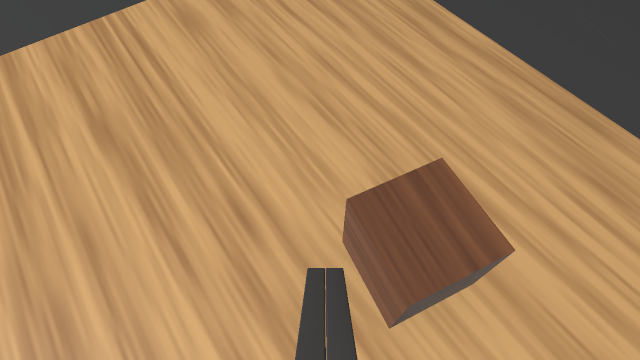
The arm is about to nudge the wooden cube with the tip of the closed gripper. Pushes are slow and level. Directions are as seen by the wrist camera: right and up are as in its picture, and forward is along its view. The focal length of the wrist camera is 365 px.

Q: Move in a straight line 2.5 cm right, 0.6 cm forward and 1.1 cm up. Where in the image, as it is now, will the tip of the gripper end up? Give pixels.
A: [390, 253]

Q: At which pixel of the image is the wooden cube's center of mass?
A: [414, 245]

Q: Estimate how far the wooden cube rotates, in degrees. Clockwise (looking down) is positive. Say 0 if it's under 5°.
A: 0

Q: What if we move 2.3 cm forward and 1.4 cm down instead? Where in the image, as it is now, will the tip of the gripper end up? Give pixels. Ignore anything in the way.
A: [324, 304]
